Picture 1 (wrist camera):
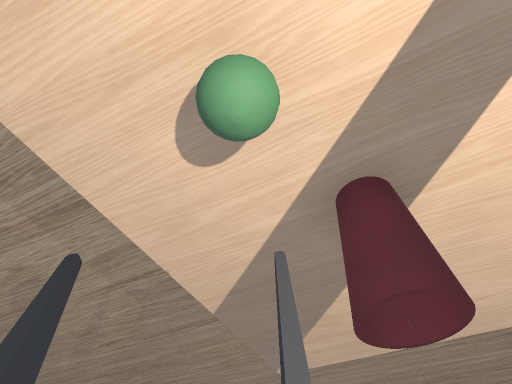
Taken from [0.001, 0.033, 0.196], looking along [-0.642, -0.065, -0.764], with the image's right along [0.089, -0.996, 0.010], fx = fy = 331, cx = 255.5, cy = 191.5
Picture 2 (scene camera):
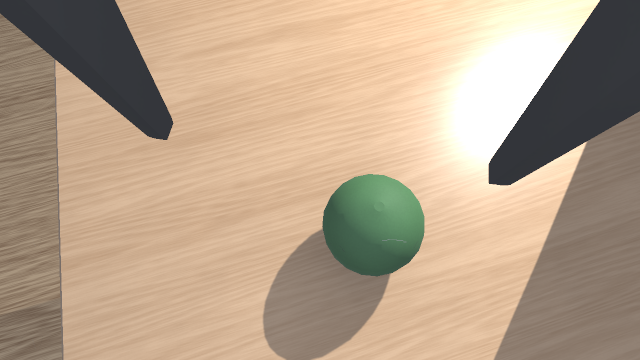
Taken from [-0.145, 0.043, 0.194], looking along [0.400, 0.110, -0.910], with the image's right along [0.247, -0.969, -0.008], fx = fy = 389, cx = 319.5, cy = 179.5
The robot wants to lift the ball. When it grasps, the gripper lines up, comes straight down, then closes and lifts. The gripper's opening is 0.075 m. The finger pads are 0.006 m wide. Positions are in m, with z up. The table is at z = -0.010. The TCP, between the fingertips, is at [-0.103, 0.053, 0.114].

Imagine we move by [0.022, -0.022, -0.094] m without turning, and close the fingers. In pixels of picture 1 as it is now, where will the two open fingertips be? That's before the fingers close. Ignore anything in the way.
[177, 102] and [309, 101]

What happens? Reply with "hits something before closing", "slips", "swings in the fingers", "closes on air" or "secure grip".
secure grip

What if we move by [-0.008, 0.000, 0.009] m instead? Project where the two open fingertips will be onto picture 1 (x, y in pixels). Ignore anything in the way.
[76, 289] and [273, 286]

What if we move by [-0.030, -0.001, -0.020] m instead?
[113, 264] and [266, 262]

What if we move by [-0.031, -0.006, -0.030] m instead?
[131, 249] and [276, 248]

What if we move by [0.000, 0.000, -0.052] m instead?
[121, 175] and [269, 174]

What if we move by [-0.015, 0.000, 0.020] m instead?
[69, 325] and [272, 322]

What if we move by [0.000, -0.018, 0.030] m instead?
[101, 335] and [336, 332]
